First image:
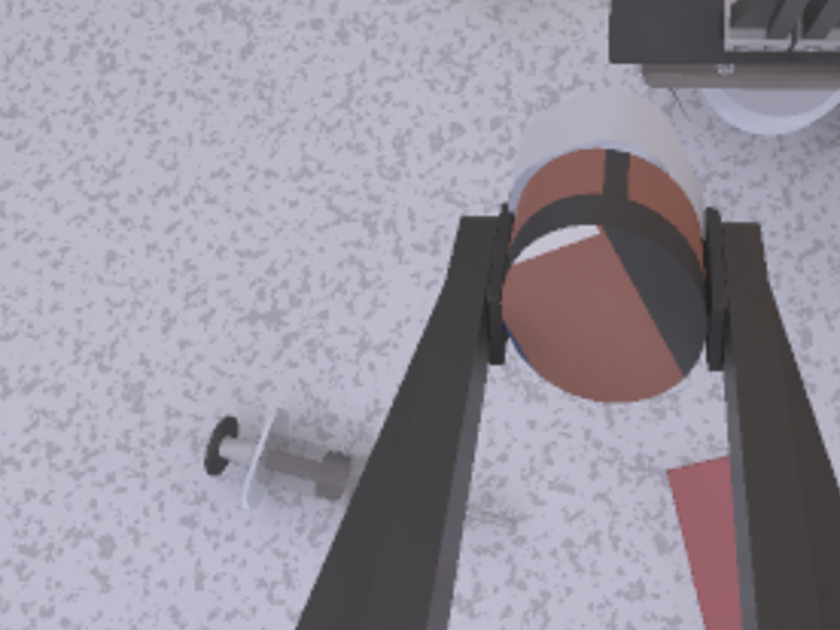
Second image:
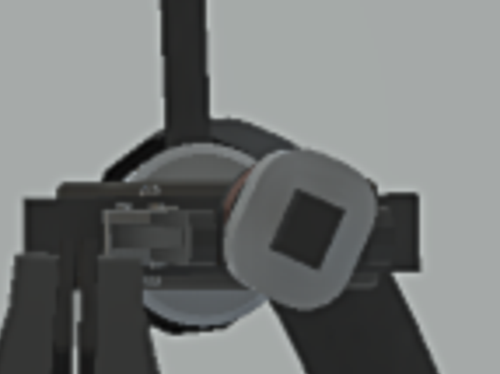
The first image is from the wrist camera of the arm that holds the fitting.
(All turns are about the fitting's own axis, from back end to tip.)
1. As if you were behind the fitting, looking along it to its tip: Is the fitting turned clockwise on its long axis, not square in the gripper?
No
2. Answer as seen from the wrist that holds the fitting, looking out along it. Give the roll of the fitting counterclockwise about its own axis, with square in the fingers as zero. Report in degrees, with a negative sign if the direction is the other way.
+25
